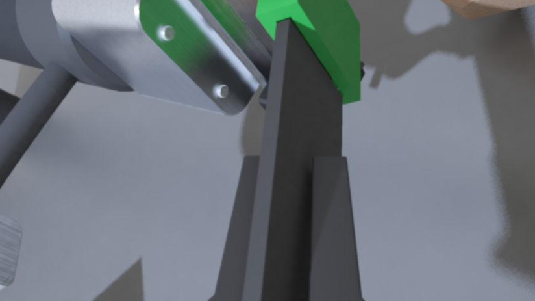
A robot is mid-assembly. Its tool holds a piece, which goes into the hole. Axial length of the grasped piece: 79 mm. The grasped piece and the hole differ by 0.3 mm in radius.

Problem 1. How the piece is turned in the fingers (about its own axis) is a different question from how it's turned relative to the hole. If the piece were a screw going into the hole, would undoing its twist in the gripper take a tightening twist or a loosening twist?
It would take a tightening twist of 25 degrees.
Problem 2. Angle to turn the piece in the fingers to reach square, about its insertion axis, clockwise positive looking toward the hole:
+25°
